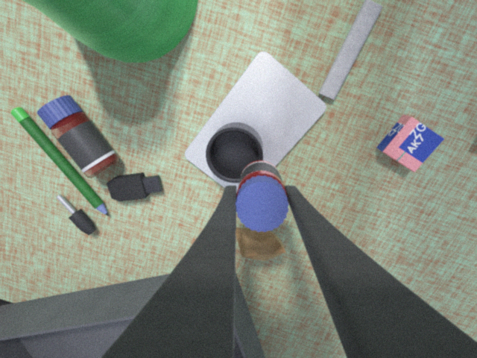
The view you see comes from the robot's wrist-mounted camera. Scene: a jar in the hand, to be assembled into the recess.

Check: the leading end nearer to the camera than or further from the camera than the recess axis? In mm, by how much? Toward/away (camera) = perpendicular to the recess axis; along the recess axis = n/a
further, 9 mm

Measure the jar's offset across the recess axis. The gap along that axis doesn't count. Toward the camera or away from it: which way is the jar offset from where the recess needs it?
Away

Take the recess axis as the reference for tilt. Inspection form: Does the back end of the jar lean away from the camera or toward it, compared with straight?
The back end leans 7° toward the camera.

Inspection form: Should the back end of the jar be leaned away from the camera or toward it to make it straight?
The back end should be leaned 7° away from the camera.

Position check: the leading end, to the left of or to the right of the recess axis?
right

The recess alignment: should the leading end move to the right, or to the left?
left
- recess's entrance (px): (234, 156)
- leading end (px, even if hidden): (260, 179)
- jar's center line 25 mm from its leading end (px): (261, 190)
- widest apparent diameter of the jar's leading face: 34 px
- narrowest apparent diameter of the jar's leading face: 32 px
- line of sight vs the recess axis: 17°
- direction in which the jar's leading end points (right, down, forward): [0.06, -0.23, 0.97]
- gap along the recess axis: 7 mm
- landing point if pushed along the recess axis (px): (260, 175)
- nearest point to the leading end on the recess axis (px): (232, 159)
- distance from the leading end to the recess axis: 21 mm
